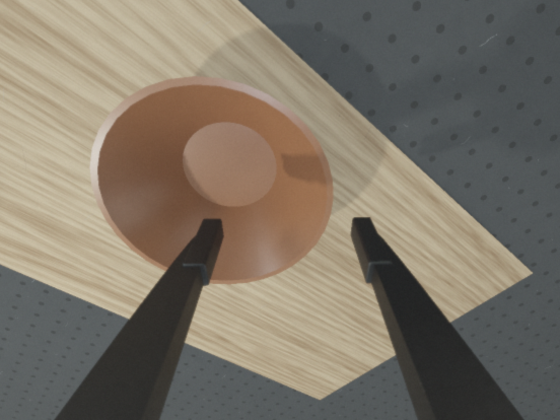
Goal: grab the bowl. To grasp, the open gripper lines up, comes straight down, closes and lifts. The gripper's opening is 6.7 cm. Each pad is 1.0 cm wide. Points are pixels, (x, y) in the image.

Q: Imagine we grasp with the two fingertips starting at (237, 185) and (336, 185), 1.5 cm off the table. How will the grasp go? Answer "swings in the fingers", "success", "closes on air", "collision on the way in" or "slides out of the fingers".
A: swings in the fingers
